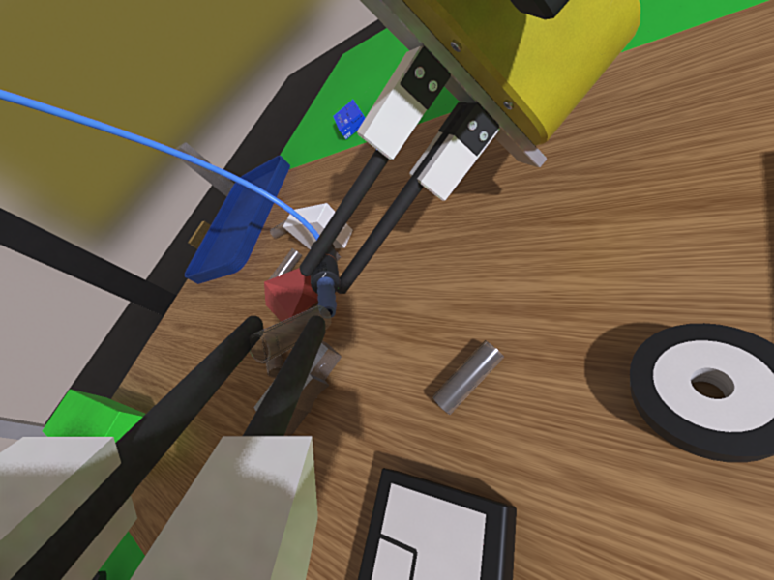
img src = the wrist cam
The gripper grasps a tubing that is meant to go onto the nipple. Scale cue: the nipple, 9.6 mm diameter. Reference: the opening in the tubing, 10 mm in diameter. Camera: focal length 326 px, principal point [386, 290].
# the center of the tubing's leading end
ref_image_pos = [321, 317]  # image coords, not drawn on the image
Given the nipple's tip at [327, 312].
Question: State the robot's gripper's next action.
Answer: Tilt the tubing's back end 38° right and 17° to the far side, pivoting on its leading end. Shift the tubing 3 mm right. Then push it straight on.

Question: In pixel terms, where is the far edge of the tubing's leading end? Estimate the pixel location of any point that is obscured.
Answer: [320, 328]

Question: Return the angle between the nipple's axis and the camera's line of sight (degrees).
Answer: 35

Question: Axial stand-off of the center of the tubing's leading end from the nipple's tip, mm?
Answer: 4 mm

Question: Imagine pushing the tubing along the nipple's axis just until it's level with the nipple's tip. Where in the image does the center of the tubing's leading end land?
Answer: [321, 312]

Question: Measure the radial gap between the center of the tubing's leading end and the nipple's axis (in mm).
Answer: 3
